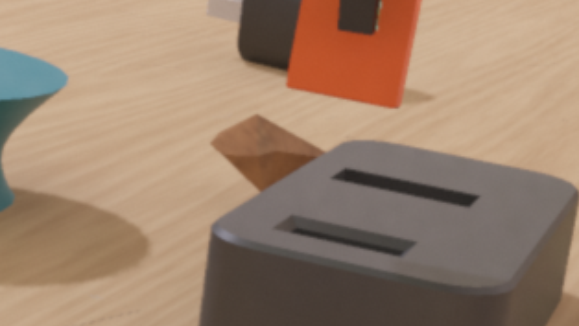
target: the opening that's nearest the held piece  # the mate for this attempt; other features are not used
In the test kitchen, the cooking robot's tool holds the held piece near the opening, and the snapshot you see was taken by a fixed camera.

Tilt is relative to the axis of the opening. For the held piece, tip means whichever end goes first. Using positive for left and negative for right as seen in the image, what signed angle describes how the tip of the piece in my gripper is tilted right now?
3°

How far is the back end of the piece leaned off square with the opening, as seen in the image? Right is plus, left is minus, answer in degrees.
3°

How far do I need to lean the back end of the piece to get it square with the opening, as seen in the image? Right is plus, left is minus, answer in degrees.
-3°

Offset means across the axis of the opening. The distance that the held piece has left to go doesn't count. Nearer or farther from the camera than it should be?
farther

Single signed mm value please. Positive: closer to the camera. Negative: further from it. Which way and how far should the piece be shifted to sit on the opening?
3.0

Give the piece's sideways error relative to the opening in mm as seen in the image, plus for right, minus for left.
-3.3 mm

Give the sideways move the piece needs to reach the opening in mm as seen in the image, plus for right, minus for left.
+3.3 mm

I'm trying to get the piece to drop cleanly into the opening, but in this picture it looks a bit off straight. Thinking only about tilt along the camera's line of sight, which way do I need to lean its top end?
Toward the camera
